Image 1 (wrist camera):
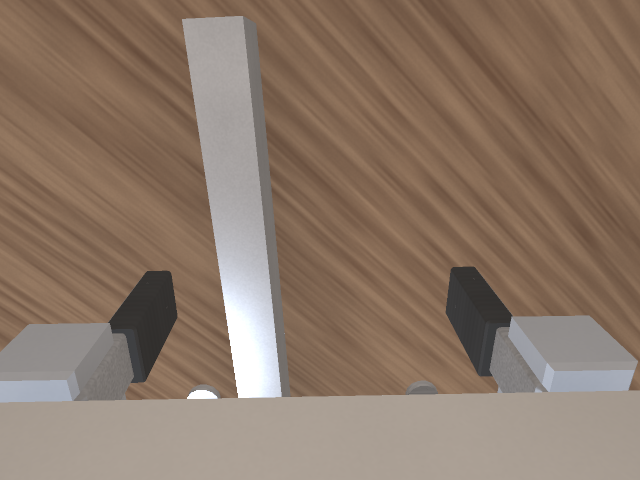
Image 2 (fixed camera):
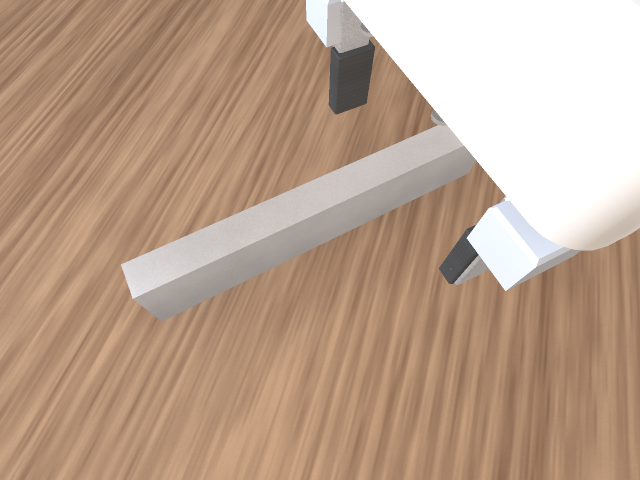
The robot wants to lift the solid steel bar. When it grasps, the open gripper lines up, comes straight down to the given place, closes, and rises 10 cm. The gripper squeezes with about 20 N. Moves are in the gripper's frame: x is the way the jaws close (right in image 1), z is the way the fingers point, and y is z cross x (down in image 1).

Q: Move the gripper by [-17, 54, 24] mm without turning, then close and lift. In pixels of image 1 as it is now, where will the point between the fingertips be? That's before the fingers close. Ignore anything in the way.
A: [265, 390]

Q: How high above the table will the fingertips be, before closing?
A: 34 mm

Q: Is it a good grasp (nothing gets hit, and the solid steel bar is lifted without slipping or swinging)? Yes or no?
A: No

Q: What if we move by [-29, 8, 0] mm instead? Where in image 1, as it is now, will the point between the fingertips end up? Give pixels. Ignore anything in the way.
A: [207, 320]

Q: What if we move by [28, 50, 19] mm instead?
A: [393, 391]

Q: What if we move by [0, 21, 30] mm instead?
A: [312, 302]

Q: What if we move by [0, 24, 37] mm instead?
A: [312, 300]
